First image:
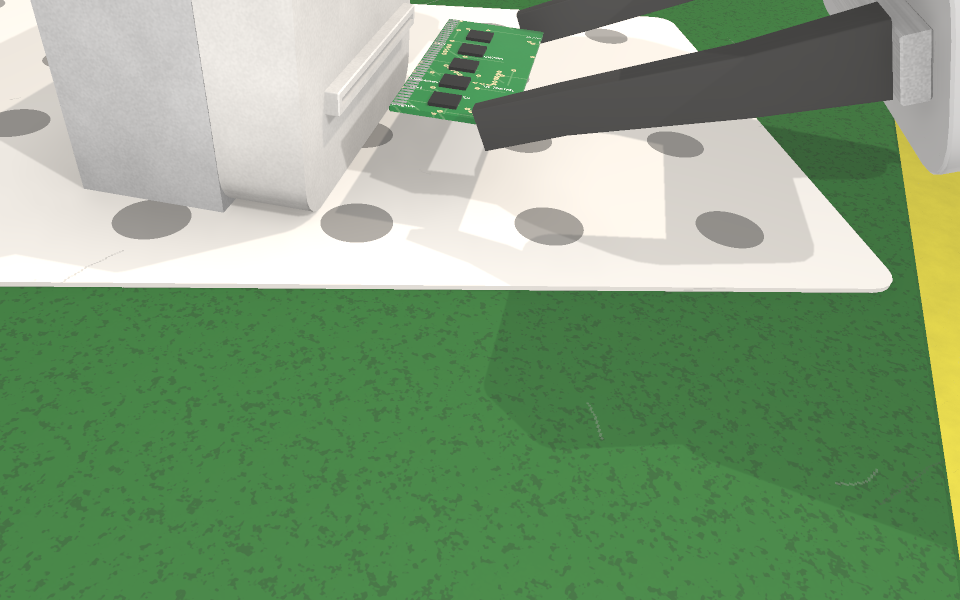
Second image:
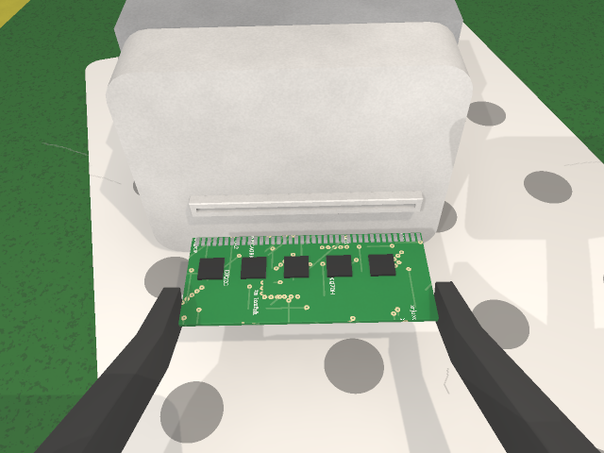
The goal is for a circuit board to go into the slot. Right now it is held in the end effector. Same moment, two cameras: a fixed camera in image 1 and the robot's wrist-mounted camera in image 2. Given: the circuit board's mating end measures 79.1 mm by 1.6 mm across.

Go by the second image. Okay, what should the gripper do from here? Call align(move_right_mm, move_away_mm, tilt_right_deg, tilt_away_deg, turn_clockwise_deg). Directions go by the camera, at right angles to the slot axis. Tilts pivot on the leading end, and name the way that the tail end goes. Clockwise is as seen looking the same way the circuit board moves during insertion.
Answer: align(0.0, 0.2, 0, 0, 0)

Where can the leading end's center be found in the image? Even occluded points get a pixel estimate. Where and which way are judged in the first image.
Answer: x=422, y=58

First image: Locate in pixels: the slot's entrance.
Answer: x=382, y=53

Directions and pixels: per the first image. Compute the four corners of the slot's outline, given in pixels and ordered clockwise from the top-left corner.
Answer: x=412, y=13, x=412, y=20, x=343, y=104, x=343, y=96

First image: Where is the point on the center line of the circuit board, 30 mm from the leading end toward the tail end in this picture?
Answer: x=515, y=72

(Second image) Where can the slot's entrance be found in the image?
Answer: x=305, y=208

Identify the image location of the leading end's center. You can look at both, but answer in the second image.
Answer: x=306, y=236

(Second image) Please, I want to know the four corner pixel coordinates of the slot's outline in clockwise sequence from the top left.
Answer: x=199, y=208, x=412, y=203, x=411, y=208, x=200, y=212

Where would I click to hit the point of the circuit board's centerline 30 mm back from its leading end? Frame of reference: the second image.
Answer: x=308, y=310

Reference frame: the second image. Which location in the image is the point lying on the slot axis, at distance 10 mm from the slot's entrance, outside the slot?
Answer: x=306, y=229

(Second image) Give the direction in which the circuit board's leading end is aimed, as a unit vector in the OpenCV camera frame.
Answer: [-0.01, -0.75, 0.66]

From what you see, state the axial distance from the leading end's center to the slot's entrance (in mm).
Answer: 13 mm

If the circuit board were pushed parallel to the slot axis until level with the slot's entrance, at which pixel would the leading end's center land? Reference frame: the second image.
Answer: x=305, y=208

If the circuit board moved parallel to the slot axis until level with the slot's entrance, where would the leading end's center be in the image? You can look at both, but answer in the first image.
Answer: x=382, y=52
